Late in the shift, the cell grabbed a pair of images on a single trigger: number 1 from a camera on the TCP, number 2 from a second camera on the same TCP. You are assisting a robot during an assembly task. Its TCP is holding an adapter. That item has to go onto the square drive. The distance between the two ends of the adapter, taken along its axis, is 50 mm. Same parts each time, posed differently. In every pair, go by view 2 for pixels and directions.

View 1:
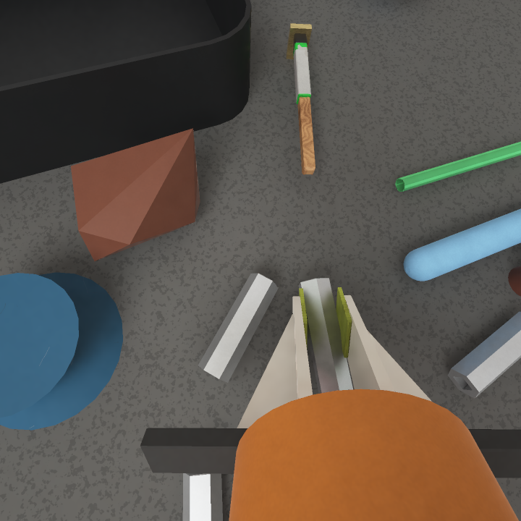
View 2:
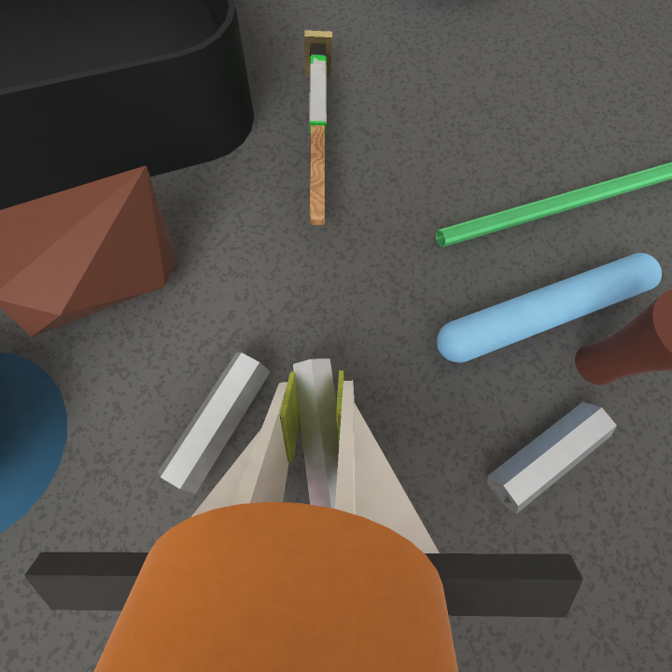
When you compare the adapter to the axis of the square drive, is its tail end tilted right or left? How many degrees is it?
Right, 8 degrees
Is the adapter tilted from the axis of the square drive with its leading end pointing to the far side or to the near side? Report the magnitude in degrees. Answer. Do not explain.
Near side, 2 degrees
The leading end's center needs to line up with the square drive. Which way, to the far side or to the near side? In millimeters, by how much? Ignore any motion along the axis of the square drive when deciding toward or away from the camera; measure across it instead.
Far side, 0.5 mm
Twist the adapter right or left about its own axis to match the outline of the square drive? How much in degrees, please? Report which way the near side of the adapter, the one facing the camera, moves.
Right, 3 degrees
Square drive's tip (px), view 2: (317, 222)
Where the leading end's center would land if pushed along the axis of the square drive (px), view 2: (313, 221)

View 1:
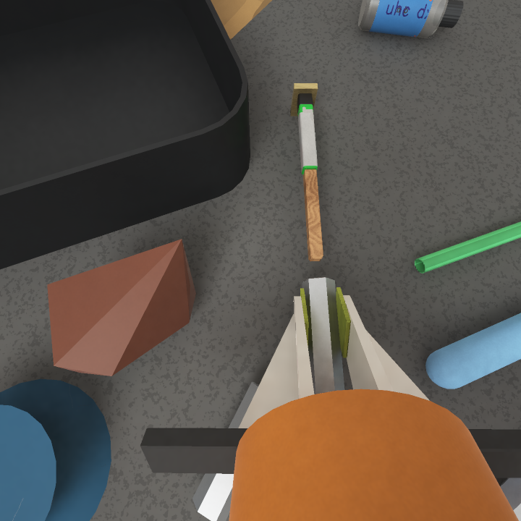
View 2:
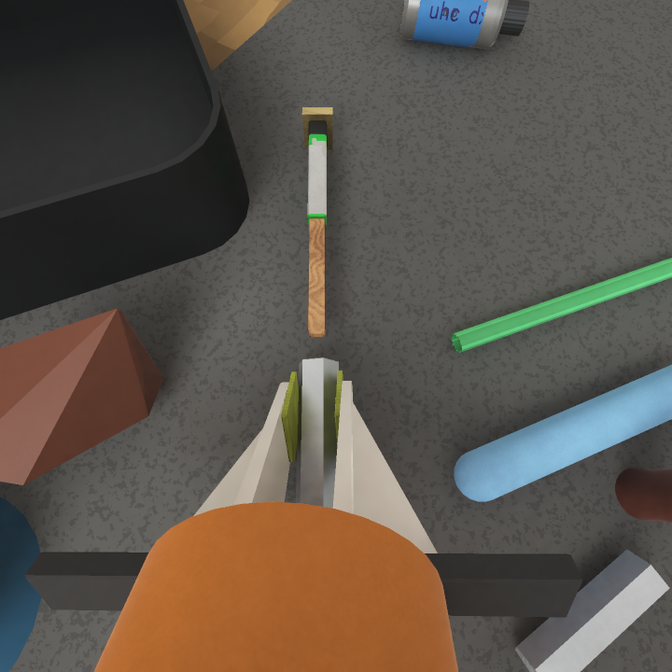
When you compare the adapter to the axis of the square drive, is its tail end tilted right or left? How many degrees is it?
0 degrees
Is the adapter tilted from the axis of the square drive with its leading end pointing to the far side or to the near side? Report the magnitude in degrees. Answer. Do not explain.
0 degrees
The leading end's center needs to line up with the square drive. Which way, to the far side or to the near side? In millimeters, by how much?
Near side, 1.4 mm
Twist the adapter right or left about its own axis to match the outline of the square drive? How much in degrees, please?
Left, 15 degrees
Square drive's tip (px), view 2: (316, 335)
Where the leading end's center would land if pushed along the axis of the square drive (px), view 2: (318, 336)

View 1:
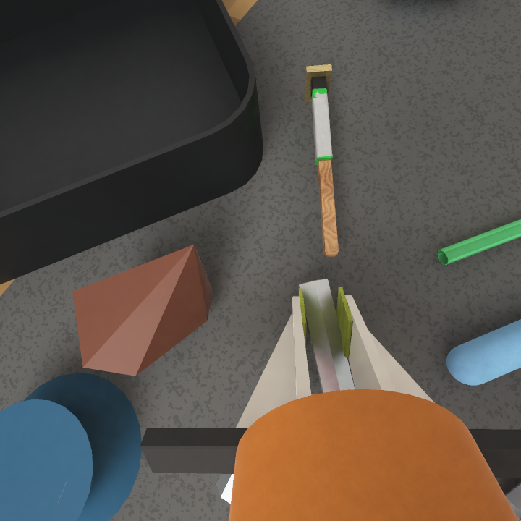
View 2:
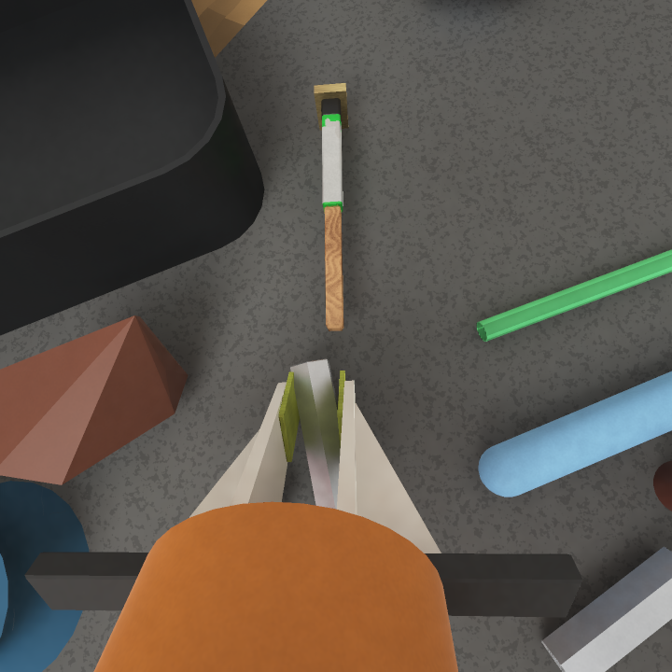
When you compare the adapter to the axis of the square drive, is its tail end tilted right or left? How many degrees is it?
Right, 11 degrees
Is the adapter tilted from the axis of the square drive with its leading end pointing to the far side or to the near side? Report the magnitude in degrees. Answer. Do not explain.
Near side, 4 degrees
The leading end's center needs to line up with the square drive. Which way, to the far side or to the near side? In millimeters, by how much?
Near side, 2.3 mm
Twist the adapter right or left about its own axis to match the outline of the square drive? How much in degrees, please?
0 degrees
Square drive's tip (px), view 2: (334, 329)
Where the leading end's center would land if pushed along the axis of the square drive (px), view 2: (309, 331)

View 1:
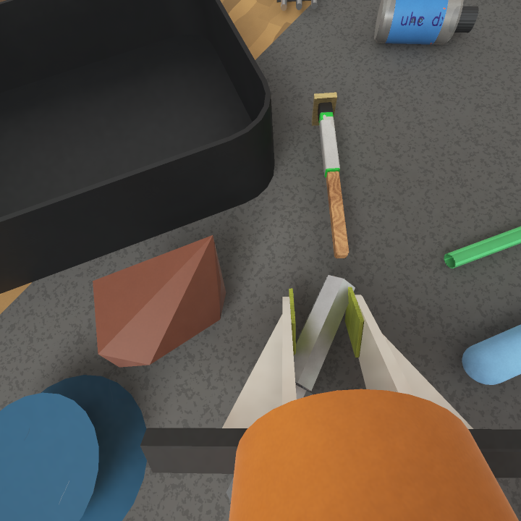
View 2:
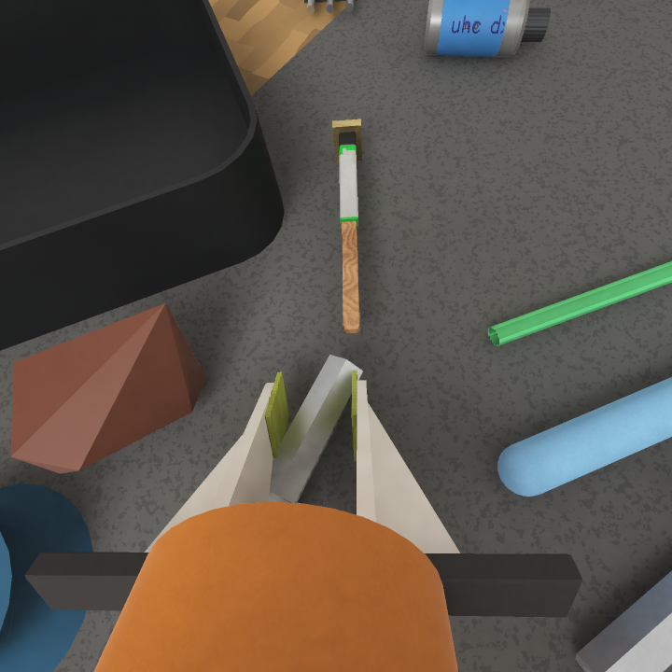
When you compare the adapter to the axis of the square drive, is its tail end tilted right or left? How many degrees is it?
Left, 28 degrees
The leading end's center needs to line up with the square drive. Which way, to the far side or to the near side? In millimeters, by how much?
Near side, 0.4 mm
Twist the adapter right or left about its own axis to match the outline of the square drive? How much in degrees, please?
Left, 5 degrees
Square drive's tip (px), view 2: (351, 331)
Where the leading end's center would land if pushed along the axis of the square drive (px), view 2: (345, 331)

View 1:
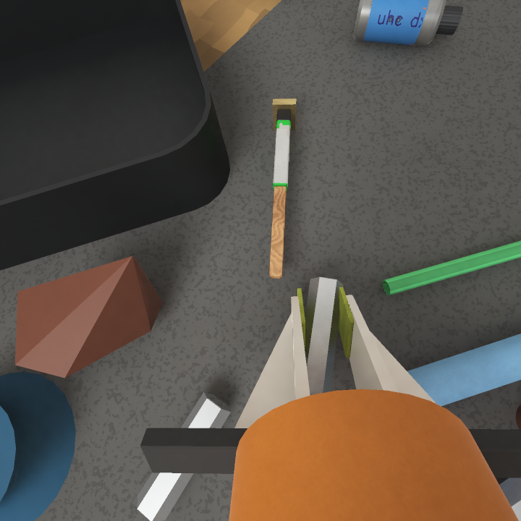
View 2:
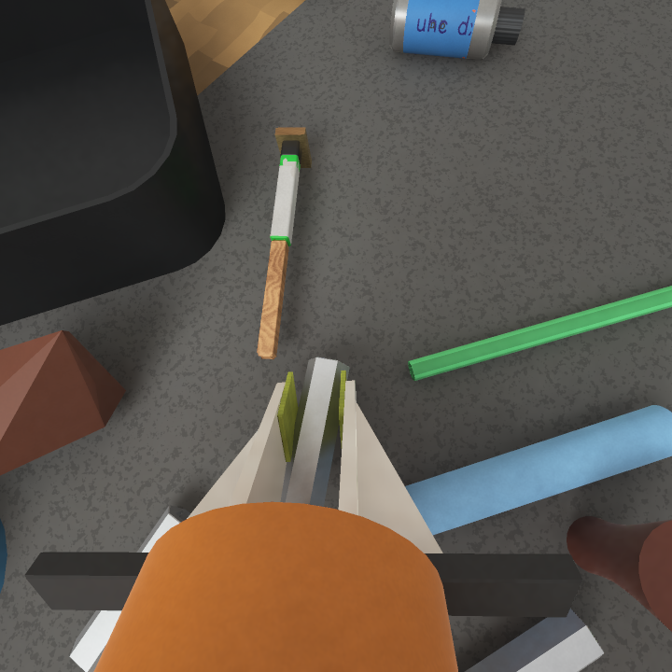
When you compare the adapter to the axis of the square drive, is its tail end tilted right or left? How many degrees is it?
Left, 7 degrees
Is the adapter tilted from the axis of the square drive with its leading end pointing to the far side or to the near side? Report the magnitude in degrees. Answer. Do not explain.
Near side, 2 degrees
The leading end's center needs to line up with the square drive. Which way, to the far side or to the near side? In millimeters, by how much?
Far side, 7.0 mm
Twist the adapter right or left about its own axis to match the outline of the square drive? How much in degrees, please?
Right, 31 degrees
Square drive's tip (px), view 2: (266, 357)
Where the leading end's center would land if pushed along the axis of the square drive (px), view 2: (329, 358)

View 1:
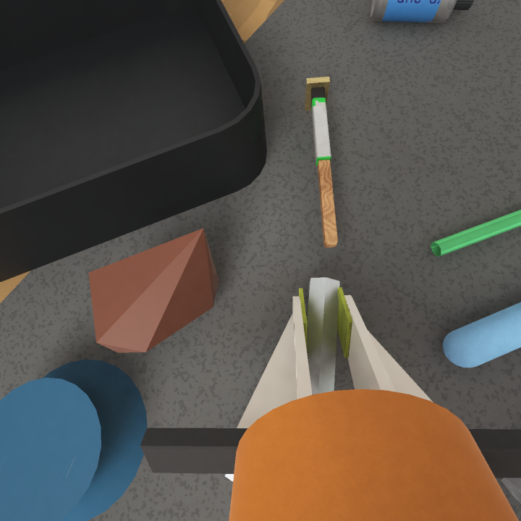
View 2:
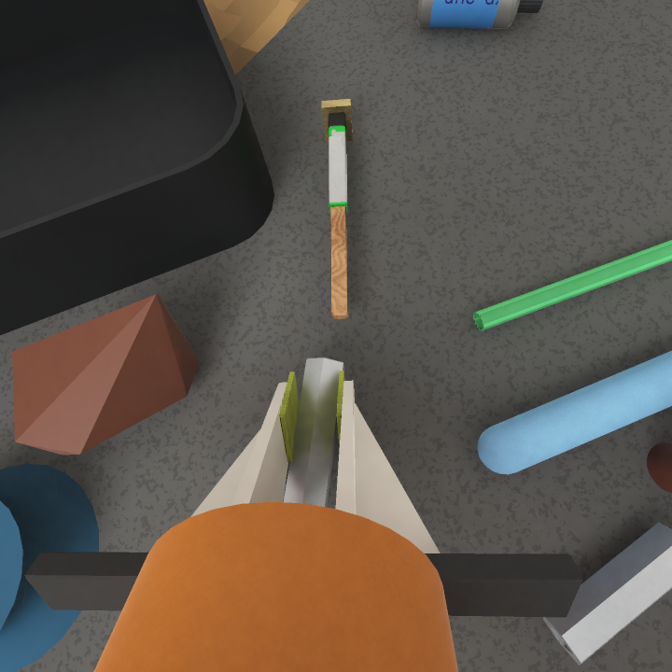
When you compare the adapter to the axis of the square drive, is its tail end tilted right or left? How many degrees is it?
Left, 8 degrees
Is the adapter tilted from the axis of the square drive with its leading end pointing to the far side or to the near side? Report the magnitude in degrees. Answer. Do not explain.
0 degrees
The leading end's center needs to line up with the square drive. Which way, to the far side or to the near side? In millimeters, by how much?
Far side, 2.9 mm
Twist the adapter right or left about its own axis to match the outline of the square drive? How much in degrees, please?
0 degrees
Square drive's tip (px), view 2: (340, 317)
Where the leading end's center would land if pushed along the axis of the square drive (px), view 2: (325, 314)
